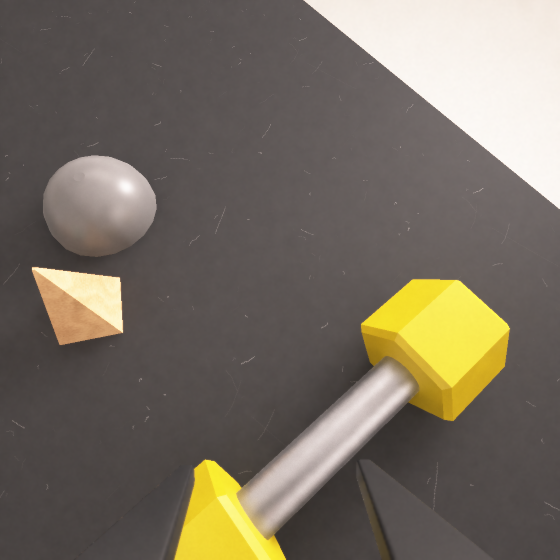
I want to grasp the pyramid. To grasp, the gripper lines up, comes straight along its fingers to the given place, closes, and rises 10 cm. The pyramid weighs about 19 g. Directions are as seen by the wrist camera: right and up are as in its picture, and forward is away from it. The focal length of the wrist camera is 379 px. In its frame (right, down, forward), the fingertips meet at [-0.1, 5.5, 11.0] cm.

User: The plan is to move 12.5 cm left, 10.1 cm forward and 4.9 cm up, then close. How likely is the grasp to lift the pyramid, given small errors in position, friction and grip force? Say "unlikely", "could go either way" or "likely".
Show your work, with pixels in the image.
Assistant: Open fingertips: [9, 292] and [95, 290]
Their height above the table: 3.4 cm
Way in: clear.
The fingers overlap it by 1.4 cm from their tips.
Width at the pads: 1.8 cm
Once gripped, the pads press on it about 20° from head-on.
Weight: about 19 g
Center of mass: [78, 301]
The pads can hold that.
Answer: likely

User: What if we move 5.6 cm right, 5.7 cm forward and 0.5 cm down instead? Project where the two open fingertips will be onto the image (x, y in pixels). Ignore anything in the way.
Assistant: [350, 418] and [455, 415]
